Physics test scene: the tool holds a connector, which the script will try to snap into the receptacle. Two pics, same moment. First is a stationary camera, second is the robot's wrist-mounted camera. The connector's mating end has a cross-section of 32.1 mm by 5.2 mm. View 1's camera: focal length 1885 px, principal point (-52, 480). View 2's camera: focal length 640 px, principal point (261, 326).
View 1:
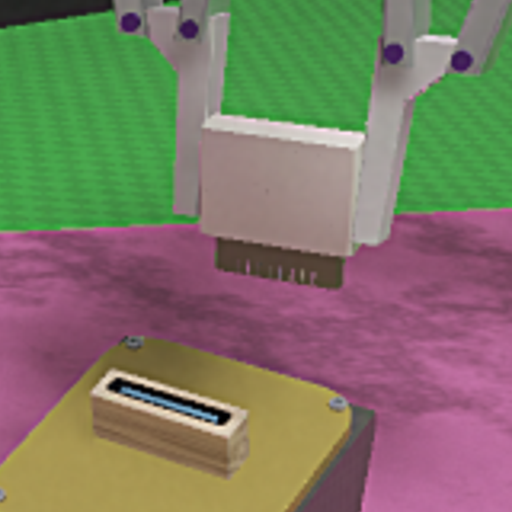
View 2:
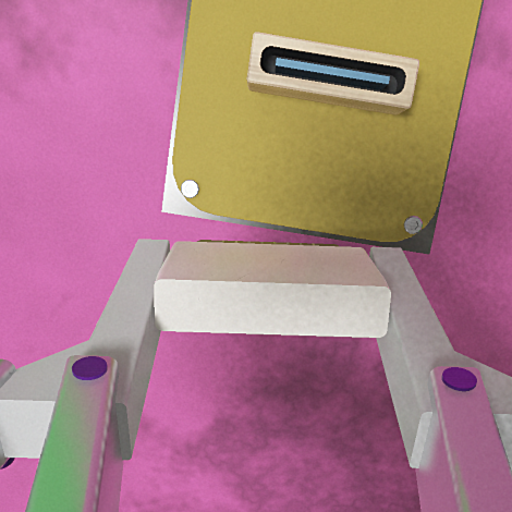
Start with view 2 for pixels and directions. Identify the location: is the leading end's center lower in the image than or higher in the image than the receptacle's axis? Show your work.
Leading end at (267, 253), receptacle at (333, 70)
Gap along the axis ≈ 12.2 mm
Pushed straight in, it lands at (267, 248)
Its miss has a component of 177.8 px toward the bottom of the picture
Scale that way ≈ 4.51 px/mm
Offset = 177.8 / 4.51 = 39.4 mm
Final answer: lower

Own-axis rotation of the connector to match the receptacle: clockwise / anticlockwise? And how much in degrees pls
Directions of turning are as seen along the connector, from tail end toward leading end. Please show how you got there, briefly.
Across its leading end, its midline runs from (193, 251) to (341, 255)
Matched to the receptacle, that would run from (194, 242) to (340, 264)
So it's rolled about 7° anticlockwise
Final answer: clockwise, 7°

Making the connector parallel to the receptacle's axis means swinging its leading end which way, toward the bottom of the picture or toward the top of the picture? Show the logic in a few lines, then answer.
Leading end at (267, 253)
30 mm back along its center line: (271, 294)
If it were straight, that would be at (268, 270)
The difference has a component of 23.9 px toward the bottom of the picture
At about 5.77 px/mm, that's 23.9 / 5.77 = 4.1 mm
Its tail end leans asin(4.1 / 30) = 8° that way, so its leading end points toward the top of the picture
Final answer: down

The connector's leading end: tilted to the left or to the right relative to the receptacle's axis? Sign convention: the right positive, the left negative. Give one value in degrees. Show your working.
Leading end at (267, 253)
30 mm back along its center line: (271, 294)
If it were straight, that would be at (268, 270)
The difference has a component of 2.4 px to the right
At about 5.82 px/mm, that's 2.4 / 5.82 = 0.4 mm
Its tail end leans asin(0.4 / 30) = 1° that way, so its leading end points to the left
Final answer: -1

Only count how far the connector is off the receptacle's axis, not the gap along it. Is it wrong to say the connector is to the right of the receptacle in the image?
Yes

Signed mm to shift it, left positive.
-14.5 mm

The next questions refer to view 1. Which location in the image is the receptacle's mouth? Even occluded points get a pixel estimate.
(168, 401)

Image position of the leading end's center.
(278, 275)

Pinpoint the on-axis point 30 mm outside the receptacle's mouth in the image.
(163, 298)

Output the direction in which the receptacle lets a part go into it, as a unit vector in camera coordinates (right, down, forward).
[0.11, 0.75, 0.65]

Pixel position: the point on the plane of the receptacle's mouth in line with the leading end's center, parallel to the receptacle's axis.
(278, 316)

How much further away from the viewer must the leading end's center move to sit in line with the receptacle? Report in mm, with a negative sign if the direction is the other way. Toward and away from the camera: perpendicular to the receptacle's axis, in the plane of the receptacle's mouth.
-32.3

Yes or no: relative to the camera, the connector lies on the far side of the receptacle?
Yes
